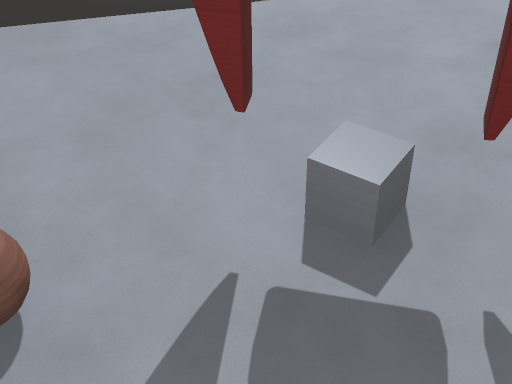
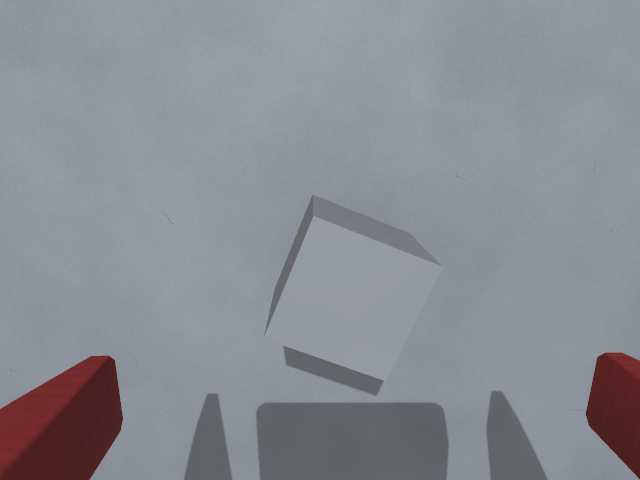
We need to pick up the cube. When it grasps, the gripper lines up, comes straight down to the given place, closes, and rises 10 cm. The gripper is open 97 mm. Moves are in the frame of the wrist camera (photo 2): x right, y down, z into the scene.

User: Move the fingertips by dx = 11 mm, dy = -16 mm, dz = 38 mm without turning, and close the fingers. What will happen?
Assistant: It's held firmly, and lifts cleanly.

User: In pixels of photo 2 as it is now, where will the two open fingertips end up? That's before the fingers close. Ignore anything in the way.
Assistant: [218, 290] and [542, 289]

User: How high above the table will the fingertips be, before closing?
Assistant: 18 mm
